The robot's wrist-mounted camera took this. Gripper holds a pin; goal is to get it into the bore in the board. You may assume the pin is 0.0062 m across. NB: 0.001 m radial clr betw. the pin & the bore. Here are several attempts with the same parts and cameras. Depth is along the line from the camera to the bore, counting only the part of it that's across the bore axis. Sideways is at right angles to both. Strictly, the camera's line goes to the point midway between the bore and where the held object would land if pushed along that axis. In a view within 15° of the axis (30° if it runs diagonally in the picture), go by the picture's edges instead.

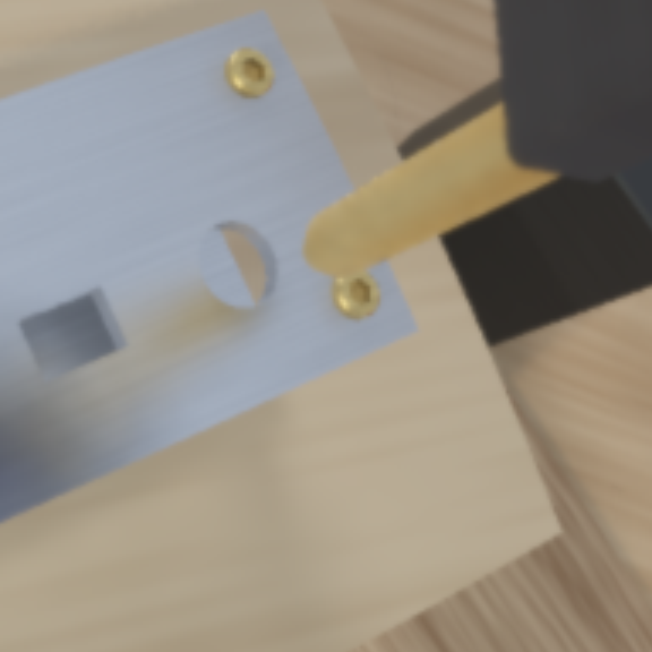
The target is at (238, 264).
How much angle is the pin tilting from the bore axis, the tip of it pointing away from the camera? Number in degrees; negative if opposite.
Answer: 5
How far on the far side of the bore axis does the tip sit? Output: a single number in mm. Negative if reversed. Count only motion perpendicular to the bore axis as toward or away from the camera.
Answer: 4.4
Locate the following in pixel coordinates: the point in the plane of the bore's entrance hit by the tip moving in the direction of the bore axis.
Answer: (287, 270)

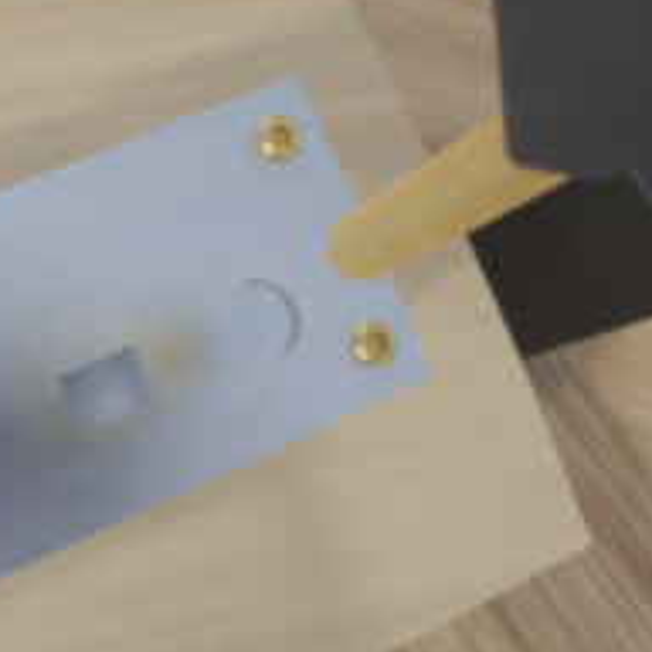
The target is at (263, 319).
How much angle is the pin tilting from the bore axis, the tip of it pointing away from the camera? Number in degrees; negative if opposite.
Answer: 2
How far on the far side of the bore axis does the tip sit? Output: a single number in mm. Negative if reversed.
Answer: 0.9
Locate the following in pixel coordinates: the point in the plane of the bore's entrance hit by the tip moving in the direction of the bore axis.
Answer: (263, 300)

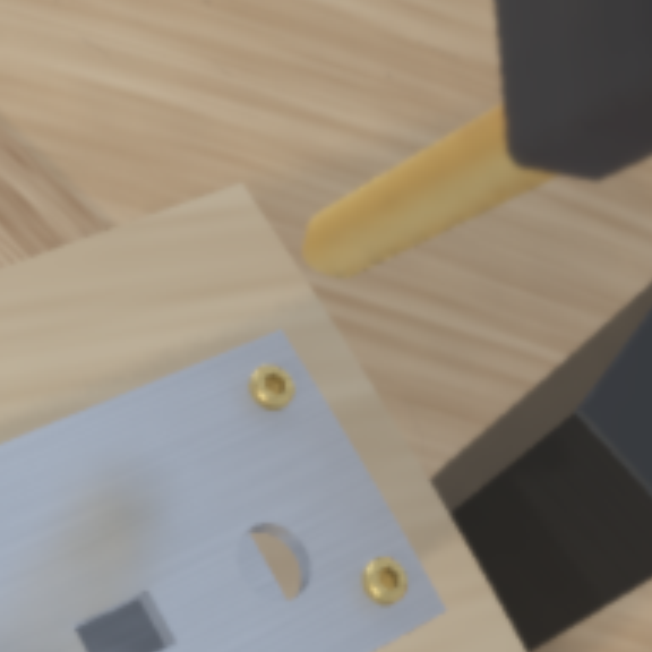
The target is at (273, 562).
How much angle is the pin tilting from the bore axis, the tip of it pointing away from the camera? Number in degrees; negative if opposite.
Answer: 14
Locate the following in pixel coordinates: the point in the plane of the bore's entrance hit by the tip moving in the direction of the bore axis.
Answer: (215, 382)
